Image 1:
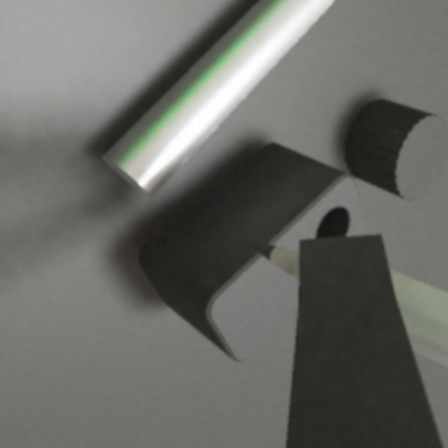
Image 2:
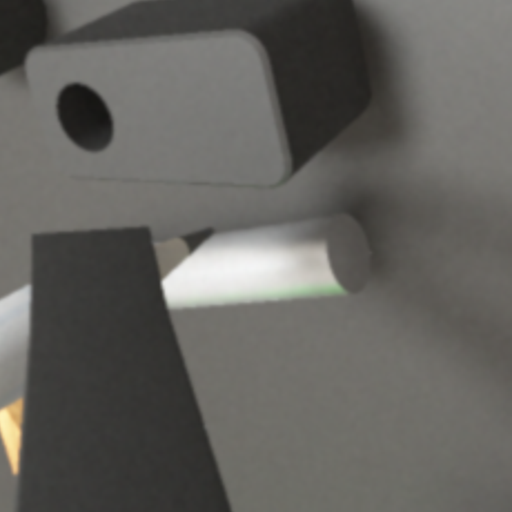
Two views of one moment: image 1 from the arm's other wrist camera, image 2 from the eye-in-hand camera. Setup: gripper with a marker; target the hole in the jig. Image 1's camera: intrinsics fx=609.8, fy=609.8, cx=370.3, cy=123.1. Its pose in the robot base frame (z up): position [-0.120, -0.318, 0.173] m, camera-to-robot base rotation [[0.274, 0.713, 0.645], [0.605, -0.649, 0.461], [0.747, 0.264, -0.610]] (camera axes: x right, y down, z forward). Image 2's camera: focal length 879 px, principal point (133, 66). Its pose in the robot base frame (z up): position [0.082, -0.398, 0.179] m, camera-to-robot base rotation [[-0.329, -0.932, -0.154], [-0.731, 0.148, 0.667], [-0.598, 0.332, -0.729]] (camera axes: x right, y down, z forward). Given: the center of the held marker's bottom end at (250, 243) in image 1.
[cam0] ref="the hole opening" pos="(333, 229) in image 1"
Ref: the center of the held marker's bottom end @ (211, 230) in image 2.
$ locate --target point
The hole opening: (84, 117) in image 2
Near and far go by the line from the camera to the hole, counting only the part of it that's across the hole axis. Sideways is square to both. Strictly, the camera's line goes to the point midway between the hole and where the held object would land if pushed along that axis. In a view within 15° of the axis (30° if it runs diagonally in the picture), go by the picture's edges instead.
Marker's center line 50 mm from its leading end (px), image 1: (394, 305)
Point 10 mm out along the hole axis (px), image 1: (353, 240)
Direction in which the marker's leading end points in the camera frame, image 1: [-0.85, -0.23, 0.48]
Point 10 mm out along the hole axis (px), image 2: (56, 134)
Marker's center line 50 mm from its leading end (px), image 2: (26, 339)
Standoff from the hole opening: 0.003 m
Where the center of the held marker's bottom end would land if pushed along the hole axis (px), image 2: (218, 224)
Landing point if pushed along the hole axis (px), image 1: (245, 240)
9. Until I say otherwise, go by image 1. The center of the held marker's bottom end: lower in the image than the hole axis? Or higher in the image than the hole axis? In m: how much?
Lower, 0.017 m
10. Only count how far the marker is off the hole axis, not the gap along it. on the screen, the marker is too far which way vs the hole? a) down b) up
a
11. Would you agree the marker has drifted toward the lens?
Yes
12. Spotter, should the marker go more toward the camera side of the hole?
No
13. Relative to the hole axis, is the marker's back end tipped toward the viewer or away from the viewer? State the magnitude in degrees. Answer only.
Away, 7°
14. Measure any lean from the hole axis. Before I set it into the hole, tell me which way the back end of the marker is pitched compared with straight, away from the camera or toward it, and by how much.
Away from the camera by 7°
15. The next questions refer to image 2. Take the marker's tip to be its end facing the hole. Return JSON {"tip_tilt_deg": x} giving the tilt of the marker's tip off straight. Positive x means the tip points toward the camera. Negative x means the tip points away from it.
{"tip_tilt_deg": 6}
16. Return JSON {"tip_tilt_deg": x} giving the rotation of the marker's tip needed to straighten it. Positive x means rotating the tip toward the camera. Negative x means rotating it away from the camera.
{"tip_tilt_deg": -6}
